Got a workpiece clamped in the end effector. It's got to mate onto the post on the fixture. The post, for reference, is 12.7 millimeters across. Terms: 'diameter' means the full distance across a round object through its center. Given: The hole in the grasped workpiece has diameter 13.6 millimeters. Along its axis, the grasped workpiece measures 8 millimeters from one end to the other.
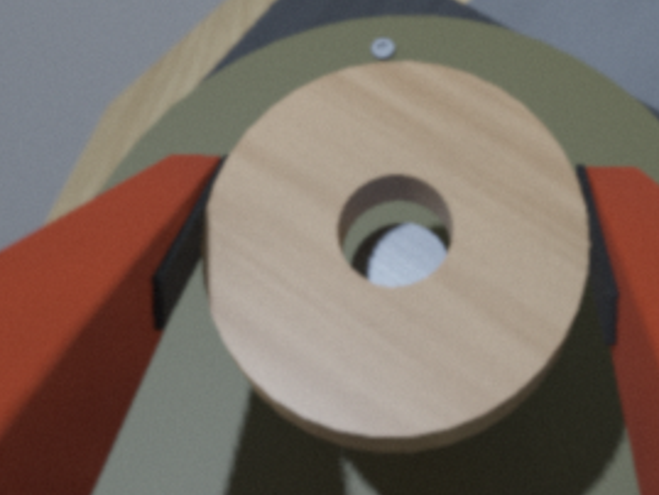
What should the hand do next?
It's lined up and straight, so push it straight on.
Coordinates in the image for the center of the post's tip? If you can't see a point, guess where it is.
(399, 271)
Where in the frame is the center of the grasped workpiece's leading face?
(397, 253)
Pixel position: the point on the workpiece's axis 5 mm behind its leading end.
(396, 238)
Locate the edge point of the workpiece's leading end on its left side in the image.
(214, 279)
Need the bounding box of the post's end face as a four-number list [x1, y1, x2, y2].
[349, 223, 449, 322]
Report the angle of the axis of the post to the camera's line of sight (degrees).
20°
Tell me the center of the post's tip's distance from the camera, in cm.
13.9 cm
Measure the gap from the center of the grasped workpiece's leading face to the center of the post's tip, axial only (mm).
5.5 mm
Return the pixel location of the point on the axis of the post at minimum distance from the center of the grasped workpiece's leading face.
(397, 255)
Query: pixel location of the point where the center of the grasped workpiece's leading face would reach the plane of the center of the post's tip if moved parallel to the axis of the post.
(399, 269)
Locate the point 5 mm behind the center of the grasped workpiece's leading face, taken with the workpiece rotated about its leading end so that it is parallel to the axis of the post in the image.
(395, 238)
